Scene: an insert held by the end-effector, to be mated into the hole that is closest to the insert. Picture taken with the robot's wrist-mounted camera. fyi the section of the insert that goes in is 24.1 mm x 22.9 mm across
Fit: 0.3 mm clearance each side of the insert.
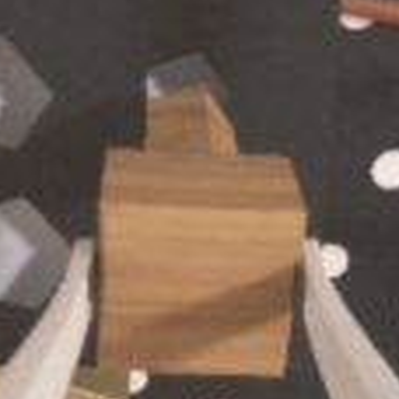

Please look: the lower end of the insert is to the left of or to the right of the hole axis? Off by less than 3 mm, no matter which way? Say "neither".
neither

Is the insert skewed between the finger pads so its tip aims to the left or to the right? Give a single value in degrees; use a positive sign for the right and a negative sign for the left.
-2

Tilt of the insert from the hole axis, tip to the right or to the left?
Left

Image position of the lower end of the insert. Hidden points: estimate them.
(185, 125)

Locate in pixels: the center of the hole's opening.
(185, 95)

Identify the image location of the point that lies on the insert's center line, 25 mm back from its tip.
(187, 164)

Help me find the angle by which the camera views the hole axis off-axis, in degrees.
20

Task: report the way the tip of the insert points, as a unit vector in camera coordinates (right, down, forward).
[-0.04, -0.49, 0.87]

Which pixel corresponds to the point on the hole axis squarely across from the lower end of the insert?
(184, 116)

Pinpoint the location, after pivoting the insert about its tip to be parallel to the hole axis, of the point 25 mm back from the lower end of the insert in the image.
(183, 164)

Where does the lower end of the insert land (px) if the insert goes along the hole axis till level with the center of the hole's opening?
(185, 104)
